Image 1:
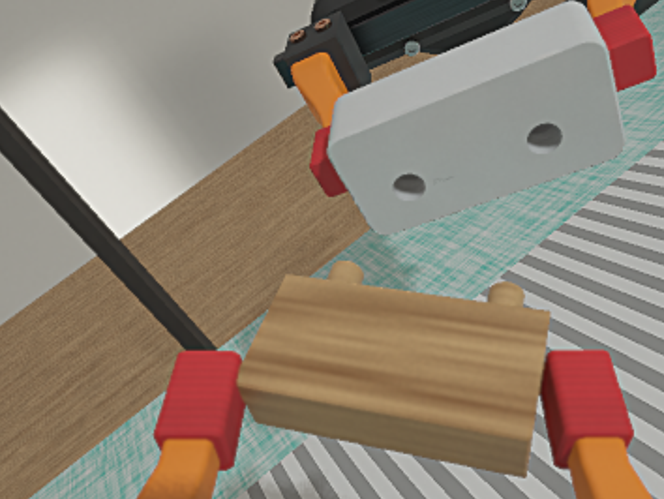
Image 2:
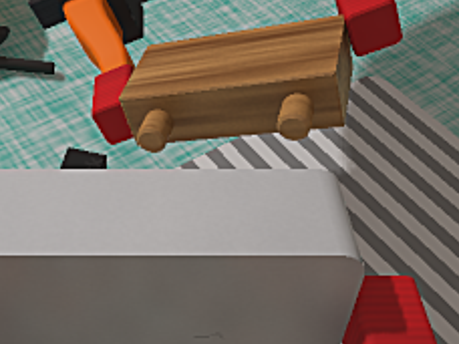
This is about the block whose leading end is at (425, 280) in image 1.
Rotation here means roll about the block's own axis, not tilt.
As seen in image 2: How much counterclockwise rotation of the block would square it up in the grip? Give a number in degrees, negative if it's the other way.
6

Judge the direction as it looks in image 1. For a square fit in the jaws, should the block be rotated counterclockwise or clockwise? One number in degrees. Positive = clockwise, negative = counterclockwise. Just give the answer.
6

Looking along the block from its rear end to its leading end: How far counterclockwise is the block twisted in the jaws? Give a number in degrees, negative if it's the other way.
6

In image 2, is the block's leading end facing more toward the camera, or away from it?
toward

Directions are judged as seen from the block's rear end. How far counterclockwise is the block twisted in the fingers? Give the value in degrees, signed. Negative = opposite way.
6
